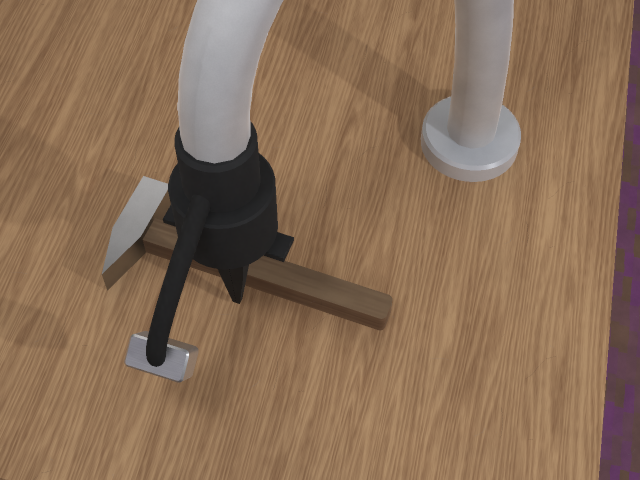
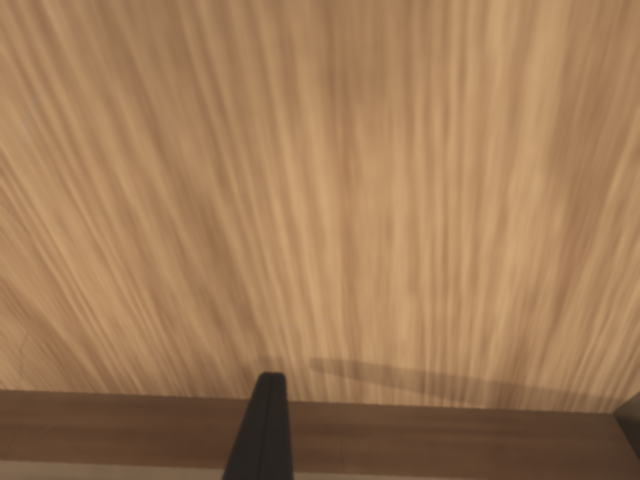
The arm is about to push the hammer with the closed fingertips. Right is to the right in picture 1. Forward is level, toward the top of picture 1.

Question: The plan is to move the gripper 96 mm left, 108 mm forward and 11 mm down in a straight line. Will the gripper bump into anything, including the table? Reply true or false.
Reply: true
